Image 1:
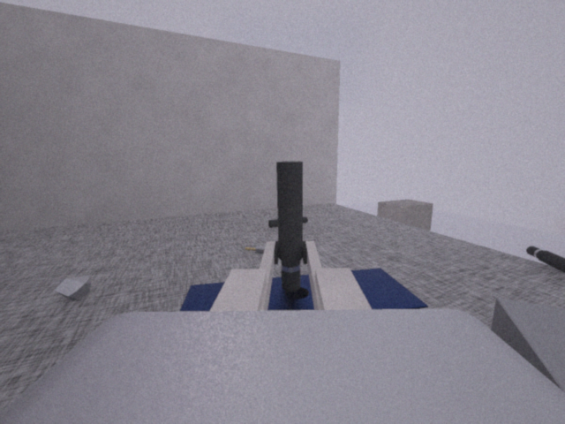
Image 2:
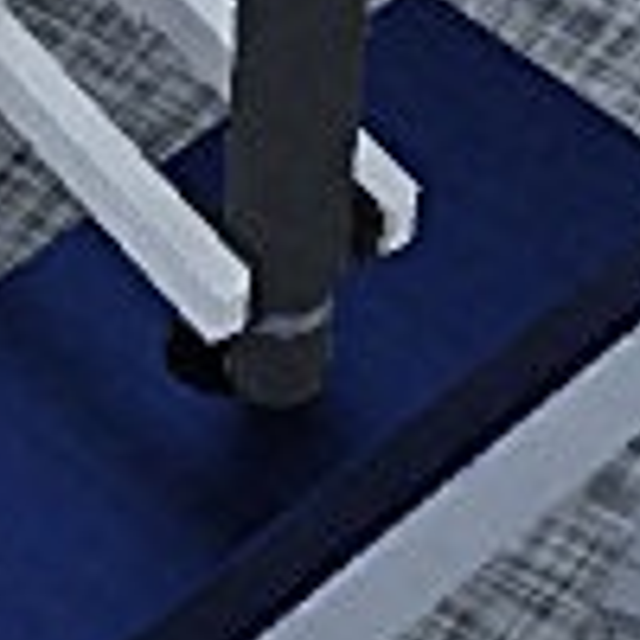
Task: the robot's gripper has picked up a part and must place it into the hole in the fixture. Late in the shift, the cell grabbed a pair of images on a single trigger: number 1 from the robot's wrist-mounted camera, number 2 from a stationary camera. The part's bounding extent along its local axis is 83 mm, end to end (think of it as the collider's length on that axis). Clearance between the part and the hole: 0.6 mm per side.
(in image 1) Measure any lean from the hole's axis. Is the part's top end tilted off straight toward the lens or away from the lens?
Toward the lens, 2.2 degrees.
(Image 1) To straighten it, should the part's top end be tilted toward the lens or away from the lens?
Away from the lens, 2.2 degrees.
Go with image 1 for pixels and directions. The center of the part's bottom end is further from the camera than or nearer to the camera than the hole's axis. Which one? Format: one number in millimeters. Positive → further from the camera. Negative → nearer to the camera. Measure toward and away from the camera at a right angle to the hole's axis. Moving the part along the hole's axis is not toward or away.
7.1
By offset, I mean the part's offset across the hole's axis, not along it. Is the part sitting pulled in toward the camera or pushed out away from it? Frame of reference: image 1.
Pushed out away from the camera, 7.1 mm.
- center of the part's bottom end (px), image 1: (291, 286)
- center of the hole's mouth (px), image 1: (297, 292)
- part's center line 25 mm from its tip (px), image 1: (290, 252)
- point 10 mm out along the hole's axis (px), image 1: (297, 278)
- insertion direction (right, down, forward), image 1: [0.01, 0.98, 0.19]
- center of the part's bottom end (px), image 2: (277, 370)
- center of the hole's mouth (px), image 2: (221, 349)
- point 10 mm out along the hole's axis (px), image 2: (225, 299)
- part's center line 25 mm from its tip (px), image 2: (286, 237)
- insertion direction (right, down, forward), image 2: [-0.05, 0.71, 0.71]
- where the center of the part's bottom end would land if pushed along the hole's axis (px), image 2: (277, 372)
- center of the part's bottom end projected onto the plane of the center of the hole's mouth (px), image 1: (291, 287)
